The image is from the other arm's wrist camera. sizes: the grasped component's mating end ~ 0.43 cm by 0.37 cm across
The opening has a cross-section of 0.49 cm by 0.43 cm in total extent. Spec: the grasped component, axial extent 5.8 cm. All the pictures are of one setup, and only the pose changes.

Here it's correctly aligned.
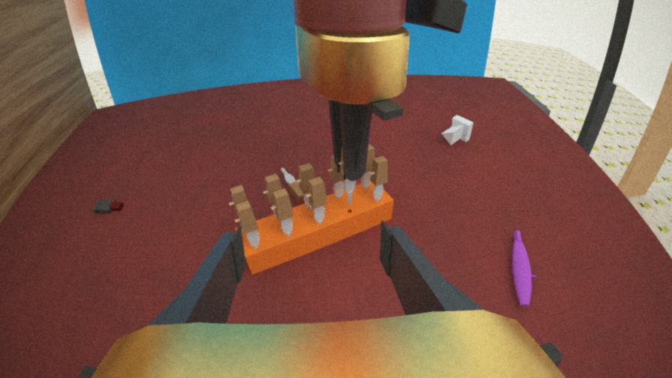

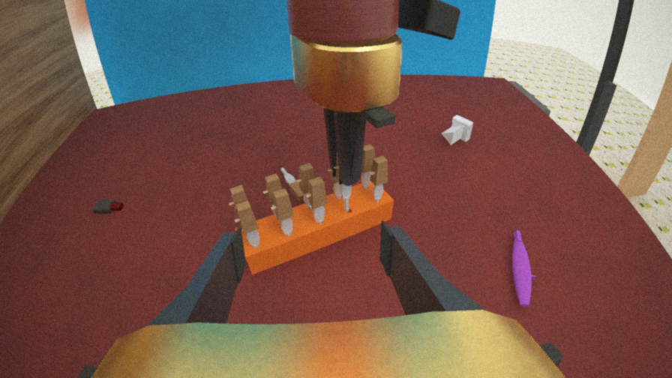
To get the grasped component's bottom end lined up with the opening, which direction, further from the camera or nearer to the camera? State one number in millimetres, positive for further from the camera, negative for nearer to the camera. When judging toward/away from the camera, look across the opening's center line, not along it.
2.7
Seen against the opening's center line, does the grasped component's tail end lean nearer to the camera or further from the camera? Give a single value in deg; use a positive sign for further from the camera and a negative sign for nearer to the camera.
5
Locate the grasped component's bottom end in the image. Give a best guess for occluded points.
(346, 209)

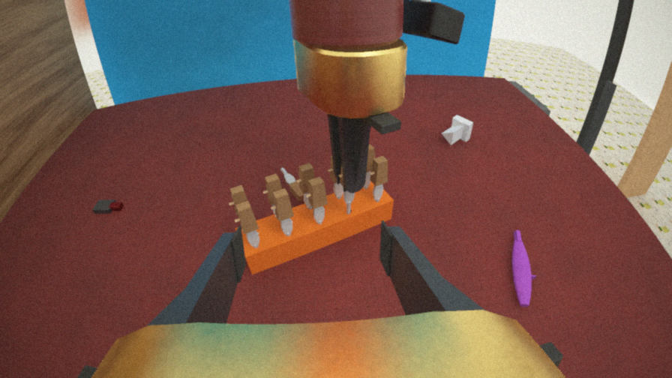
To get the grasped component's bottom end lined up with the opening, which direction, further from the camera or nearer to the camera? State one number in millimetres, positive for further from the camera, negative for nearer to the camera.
3.7
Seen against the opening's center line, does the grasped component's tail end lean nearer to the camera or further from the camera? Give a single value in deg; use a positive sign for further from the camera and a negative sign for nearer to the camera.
-2
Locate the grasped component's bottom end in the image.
(348, 212)

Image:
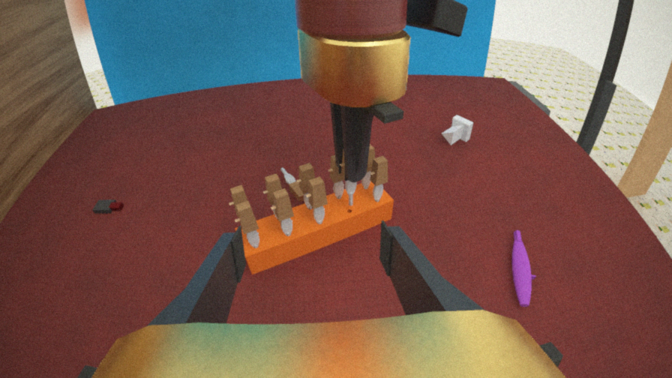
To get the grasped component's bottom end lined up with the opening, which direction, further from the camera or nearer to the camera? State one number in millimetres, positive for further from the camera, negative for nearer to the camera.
-1.7
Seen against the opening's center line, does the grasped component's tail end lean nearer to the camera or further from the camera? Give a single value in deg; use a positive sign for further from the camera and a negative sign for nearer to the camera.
0
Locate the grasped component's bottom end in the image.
(350, 204)

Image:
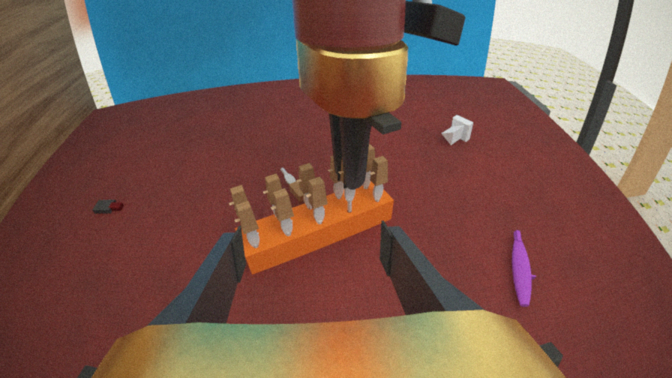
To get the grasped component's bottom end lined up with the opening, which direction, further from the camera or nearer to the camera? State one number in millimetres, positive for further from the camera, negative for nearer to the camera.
0.0
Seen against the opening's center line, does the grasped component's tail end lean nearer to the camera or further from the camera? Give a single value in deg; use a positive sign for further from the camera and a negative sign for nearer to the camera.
0
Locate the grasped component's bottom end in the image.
(349, 210)
